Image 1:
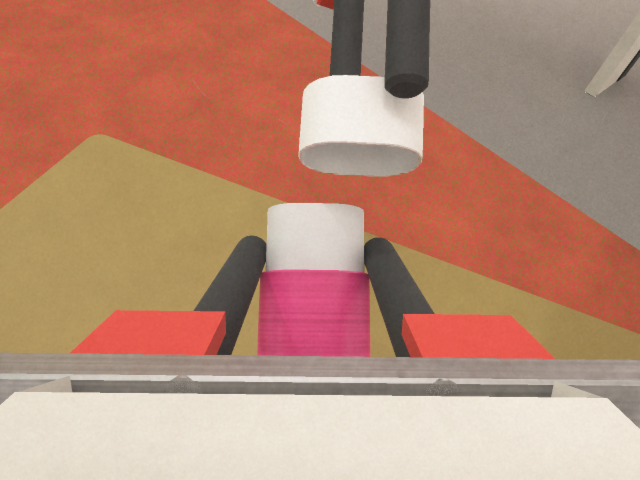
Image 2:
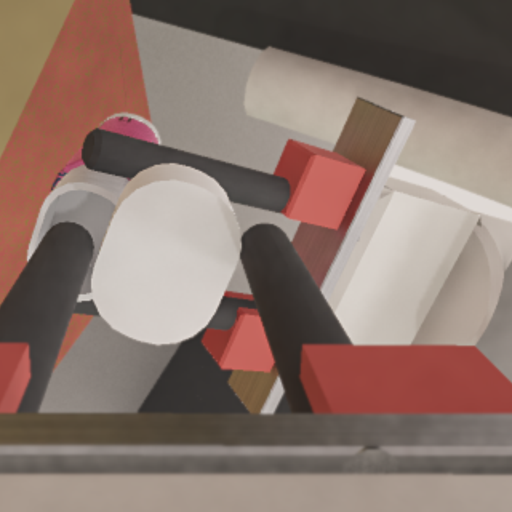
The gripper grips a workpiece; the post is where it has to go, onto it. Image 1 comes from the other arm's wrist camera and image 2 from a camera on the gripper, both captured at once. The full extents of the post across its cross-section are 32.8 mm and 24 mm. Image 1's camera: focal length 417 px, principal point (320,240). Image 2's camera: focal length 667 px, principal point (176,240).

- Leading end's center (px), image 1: (359,161)
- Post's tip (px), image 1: (315,212)
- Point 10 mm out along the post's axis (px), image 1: (316,184)
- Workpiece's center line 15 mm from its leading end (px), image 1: (361,114)
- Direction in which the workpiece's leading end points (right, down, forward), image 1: [-0.06, 0.98, -0.16]
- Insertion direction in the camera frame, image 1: [-0.01, 0.98, -0.19]
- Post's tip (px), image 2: (78,243)
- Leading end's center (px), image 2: (165,239)
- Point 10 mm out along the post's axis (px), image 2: (71,257)
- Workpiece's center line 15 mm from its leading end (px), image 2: (165,258)
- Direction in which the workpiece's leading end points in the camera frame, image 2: [-0.01, -0.29, 0.96]
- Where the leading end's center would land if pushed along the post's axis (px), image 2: (167,225)
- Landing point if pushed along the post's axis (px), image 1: (359,196)
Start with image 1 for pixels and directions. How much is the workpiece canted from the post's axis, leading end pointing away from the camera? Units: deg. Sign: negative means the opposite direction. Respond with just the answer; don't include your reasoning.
1
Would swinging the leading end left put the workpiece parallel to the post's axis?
No
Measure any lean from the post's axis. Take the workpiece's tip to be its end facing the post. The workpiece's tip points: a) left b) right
a
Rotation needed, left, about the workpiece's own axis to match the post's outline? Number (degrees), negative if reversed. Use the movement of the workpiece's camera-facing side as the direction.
-2
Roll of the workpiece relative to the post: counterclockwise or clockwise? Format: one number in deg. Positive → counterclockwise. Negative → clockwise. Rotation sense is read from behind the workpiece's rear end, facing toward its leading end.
-2
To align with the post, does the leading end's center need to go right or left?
Left
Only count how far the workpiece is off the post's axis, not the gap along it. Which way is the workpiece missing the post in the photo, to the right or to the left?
It's missing it to the right.
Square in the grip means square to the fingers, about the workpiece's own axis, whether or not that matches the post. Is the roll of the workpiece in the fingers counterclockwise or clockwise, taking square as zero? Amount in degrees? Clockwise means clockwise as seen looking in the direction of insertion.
Clockwise, 22°
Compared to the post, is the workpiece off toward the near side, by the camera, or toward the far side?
Toward the near side, 19 mm.
